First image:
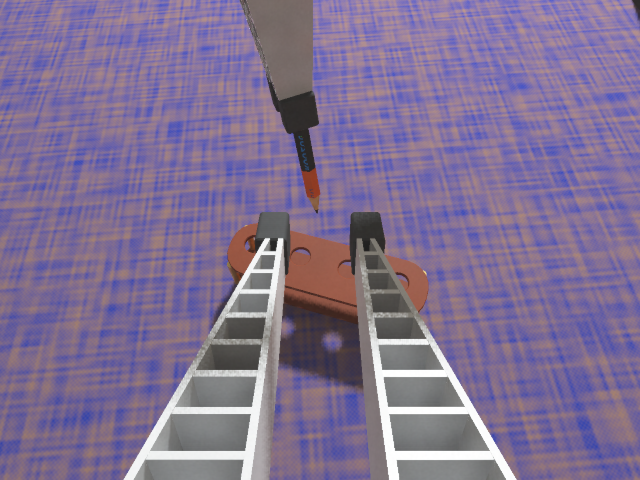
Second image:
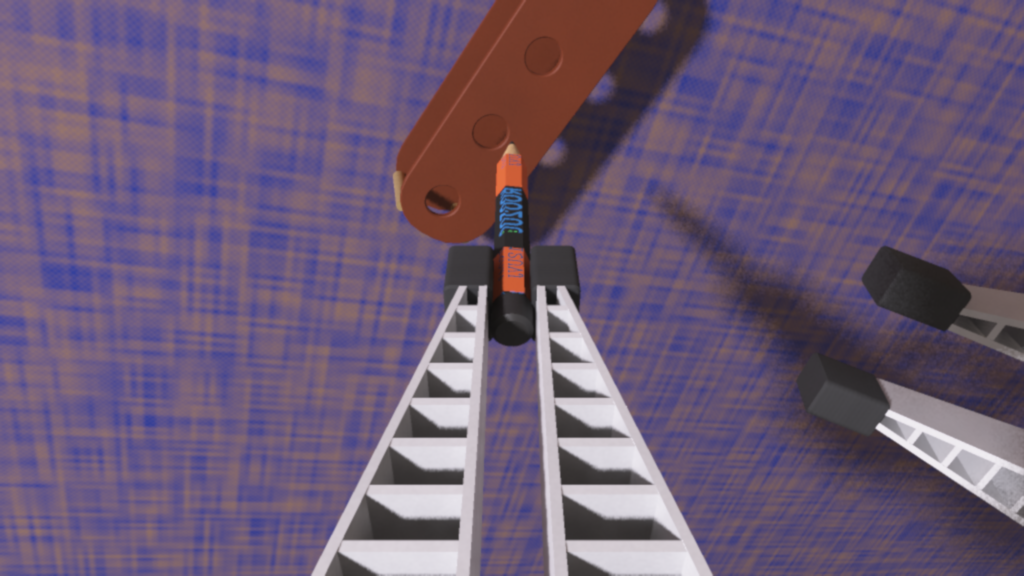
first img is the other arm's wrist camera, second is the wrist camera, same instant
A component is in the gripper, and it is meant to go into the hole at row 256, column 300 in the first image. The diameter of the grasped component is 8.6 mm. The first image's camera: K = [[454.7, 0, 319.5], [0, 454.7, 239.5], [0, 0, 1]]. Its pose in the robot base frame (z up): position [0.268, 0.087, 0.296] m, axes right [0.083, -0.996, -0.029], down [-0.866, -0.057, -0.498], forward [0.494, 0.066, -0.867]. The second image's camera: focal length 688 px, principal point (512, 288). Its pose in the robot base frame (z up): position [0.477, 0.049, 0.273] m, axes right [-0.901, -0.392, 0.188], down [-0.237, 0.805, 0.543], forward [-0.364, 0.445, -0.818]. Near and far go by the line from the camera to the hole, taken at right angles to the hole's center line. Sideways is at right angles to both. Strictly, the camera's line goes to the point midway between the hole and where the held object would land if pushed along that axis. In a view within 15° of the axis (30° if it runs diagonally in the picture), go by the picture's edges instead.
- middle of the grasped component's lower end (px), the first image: (317, 213)
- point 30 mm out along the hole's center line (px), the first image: (297, 232)
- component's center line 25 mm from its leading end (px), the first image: (310, 181)
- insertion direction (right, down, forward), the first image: [0.03, 0.50, 0.87]
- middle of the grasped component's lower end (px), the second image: (512, 142)
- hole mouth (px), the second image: (491, 132)
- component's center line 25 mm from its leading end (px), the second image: (512, 180)
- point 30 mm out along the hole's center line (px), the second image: (505, 165)
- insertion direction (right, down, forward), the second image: [-0.19, -0.54, 0.82]
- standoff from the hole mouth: 43.8 mm
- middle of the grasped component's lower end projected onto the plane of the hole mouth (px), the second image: (488, 97)
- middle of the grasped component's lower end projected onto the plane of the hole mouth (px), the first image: (319, 249)
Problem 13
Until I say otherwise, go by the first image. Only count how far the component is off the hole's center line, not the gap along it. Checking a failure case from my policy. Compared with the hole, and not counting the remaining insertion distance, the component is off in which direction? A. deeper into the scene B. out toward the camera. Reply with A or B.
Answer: A
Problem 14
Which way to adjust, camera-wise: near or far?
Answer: Near.
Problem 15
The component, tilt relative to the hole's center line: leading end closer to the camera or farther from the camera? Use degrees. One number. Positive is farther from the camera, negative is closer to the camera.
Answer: -10.0
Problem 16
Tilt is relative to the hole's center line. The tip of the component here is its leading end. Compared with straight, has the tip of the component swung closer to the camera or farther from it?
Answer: closer
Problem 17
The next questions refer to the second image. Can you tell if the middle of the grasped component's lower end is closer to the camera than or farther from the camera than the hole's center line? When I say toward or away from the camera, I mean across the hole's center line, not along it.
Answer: closer
